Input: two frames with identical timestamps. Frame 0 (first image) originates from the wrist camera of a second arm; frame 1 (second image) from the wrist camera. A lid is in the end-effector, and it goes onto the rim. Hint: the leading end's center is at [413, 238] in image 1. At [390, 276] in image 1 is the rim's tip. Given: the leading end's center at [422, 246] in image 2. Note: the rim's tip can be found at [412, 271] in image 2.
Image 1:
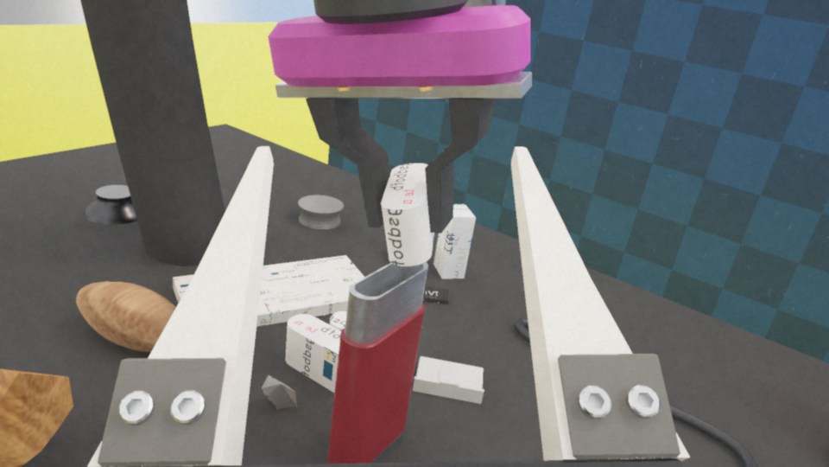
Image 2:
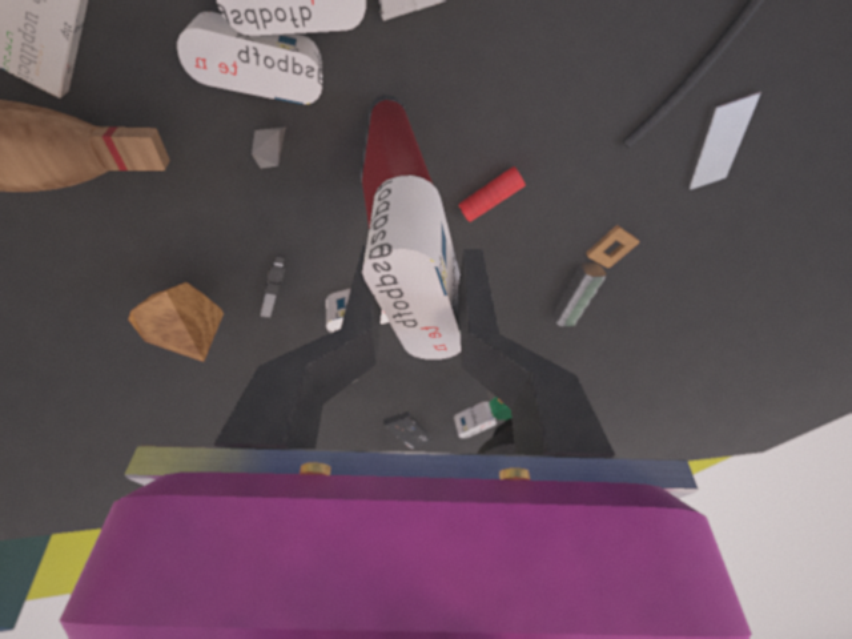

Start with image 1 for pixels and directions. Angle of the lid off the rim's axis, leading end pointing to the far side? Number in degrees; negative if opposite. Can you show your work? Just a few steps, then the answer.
If it were straight, the lid would be seen about 65° from end-on
It's seen about 63° from end-on
Its back end leans 65 - 63 = 2° to the near side, so its leading end points to the far side
Answer: 2

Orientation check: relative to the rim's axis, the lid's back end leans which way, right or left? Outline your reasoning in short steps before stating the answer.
Leading end at [413, 238]
20 mm back along its center line: [409, 197]
If it were straight, that would be at [419, 197]
The difference has a component of 10.7 px left
At about 2.27 px/mm, that's 10.7 / 2.27 = 4.7 mm
Its back end leans asin(4.7 / 20) = 14° that way, so its leading end points right
Answer: Left

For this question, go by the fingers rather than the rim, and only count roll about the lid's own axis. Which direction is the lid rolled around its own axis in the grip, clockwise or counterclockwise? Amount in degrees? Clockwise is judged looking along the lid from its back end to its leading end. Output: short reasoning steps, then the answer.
Across its leading end, its midline runs from [393, 239] to [433, 236]
Square in the fingers, that would run from [395, 236] to [432, 239]
So it's rolled about 15° counterclockwise
Answer: 15° counterclockwise

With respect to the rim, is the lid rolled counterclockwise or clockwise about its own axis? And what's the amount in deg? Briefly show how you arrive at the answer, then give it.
Across its leading end, its midline runs from [393, 239] to [433, 236]
Matched to the rim, that would run from [397, 234] to [430, 241]
So it's rolled about 29° counterclockwise
Answer: 29° counterclockwise

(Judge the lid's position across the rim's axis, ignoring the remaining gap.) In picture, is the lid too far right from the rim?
Yes

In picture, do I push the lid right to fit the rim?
No

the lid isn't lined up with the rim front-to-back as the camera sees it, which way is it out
back, away from the camera
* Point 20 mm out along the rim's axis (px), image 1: [396, 235]
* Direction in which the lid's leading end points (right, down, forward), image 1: [0.11, 0.89, 0.45]
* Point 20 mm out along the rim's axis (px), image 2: [421, 310]
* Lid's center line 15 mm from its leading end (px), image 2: [421, 283]
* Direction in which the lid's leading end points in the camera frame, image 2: [0.03, -0.83, 0.56]
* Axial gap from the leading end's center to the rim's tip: 11.0 mm
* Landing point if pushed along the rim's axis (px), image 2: [416, 225]
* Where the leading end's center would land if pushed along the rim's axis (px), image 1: [410, 259]
